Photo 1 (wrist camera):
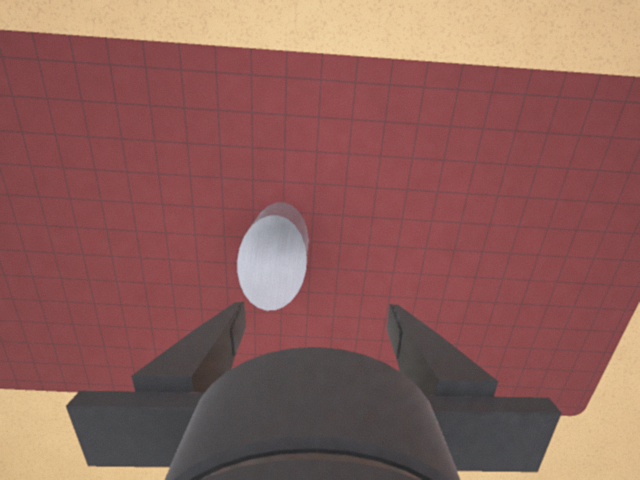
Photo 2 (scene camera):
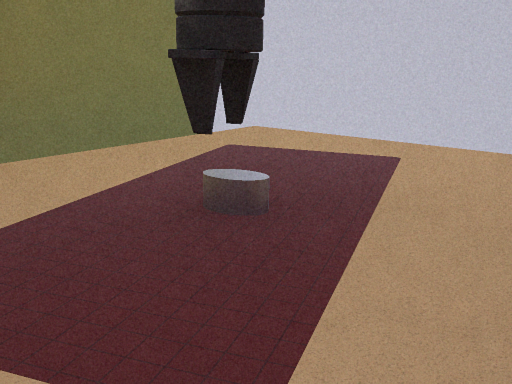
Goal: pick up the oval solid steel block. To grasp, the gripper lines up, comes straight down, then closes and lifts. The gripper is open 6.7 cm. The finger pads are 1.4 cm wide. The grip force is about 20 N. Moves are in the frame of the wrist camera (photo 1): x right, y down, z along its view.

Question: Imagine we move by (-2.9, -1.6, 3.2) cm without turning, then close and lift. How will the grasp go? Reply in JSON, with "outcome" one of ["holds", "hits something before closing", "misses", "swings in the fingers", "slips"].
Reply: {"outcome": "misses"}
